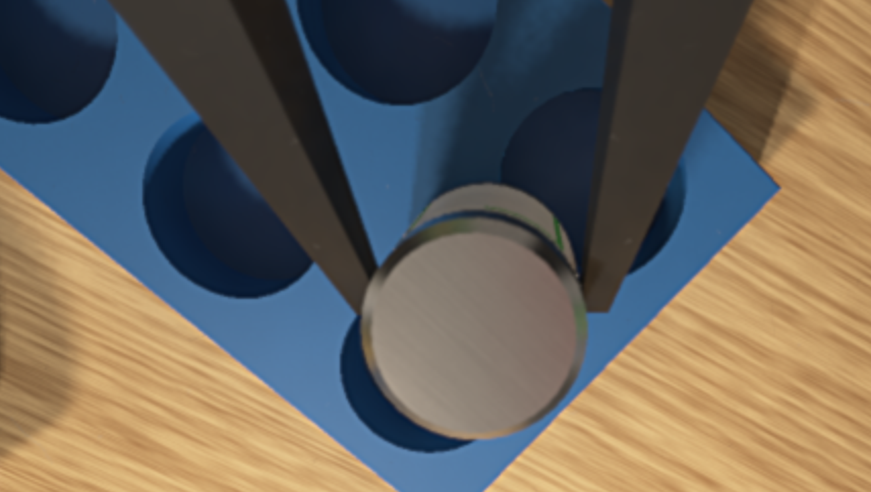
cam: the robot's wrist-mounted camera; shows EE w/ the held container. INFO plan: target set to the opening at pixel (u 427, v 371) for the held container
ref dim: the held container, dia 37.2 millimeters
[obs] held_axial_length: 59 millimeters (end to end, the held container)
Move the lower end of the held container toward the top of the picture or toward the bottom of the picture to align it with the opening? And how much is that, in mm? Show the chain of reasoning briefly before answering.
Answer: Leading end at [488, 267], opening at [427, 371]
Gap along the axis ≈ 0.7 mm
Pushed straight in, it lands at [488, 267]
Its miss has a component of 104.2 px toward the top of the picture
Scale that way ≈ 4.37 px/mm
Offset = 104.2 / 4.37 = 23.8 mm
Final answer: down, 23.8 mm
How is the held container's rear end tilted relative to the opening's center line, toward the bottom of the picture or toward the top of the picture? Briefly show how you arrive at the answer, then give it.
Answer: Leading end at [488, 267]
50 mm back along its center line: [476, 324]
If it were straight, that would be at [476, 314]
The difference has a component of 9.9 px toward the bottom of the picture
At about 5.82 px/mm, that's 9.9 / 5.82 = 1.7 mm
Its rear end leans asin(1.7 / 50) = 2° that way, so its leading end points toward the top of the picture
Final answer: down
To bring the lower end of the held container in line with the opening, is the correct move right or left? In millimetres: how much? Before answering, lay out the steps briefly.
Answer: Leading end at [488, 267], opening at [427, 371]
Gap along the axis ≈ 0.7 mm
Pushed straight in, it lands at [488, 267]
Its miss has a component of 63.5 px right
Scale that way ≈ 4.41 px/mm
Offset = 63.5 / 4.41 = 14.4 mm
Final answer: left, 14.4 mm
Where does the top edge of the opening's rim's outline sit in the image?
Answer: [424, 283]
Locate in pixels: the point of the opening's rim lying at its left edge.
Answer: [339, 370]
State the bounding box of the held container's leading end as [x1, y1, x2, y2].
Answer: [413, 190, 562, 340]
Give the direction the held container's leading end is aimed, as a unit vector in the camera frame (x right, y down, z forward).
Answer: [0.02, -0.40, 0.92]
